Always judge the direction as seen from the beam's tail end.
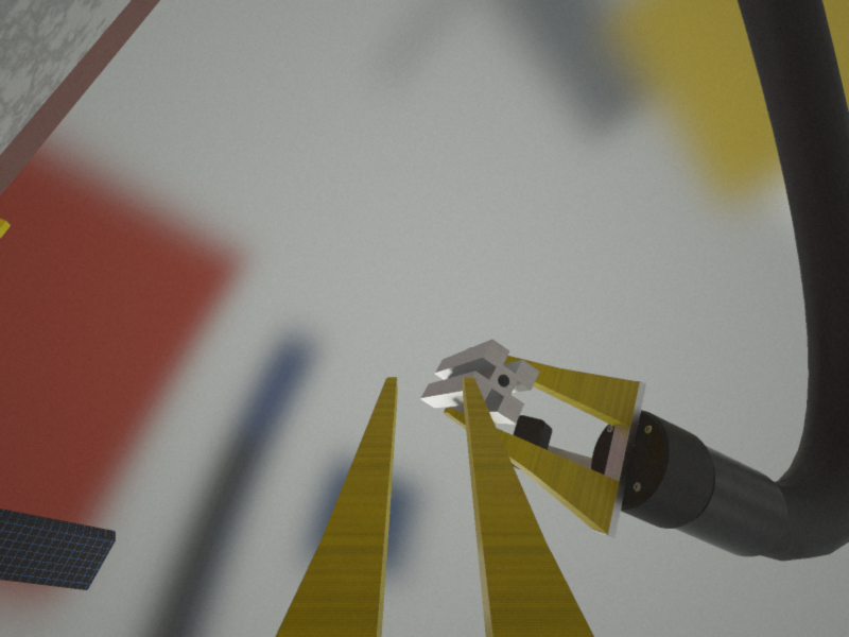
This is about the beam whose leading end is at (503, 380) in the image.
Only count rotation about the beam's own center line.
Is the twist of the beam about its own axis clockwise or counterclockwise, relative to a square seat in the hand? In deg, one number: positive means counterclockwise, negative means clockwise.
9
